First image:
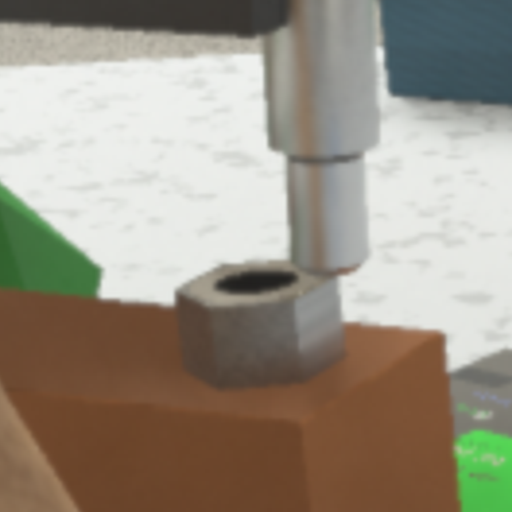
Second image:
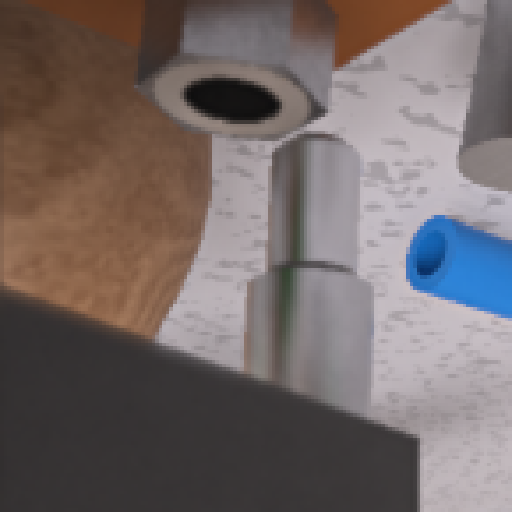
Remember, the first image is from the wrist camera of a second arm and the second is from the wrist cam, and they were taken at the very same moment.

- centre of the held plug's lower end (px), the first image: (330, 269)
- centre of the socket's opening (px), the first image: (256, 282)
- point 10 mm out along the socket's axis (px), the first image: (246, 194)
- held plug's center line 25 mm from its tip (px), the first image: (318, 41)
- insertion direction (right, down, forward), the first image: [0.05, 0.95, 0.31]
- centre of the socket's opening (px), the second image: (232, 100)
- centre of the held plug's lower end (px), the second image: (317, 146)
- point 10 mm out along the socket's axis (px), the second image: (220, 205)
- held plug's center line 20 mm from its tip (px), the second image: (308, 351)
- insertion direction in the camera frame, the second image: [0.10, -0.99, 0.11]
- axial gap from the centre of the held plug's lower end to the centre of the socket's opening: 2 mm
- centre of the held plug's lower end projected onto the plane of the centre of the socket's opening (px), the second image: (318, 128)
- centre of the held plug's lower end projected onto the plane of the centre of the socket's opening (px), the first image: (332, 285)

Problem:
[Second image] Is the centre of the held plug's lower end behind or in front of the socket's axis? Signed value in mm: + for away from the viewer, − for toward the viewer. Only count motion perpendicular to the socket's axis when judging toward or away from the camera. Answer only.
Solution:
+4

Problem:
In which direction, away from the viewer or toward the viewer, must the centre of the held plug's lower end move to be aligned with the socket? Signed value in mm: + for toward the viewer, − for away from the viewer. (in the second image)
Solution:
+4

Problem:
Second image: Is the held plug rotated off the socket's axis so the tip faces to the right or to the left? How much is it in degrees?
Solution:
left, 3 degrees

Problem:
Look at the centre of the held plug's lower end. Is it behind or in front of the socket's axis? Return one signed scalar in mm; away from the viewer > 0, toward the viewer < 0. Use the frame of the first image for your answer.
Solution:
-4

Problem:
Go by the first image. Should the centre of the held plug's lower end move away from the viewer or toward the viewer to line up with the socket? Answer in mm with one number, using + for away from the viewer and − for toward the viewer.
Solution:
+4
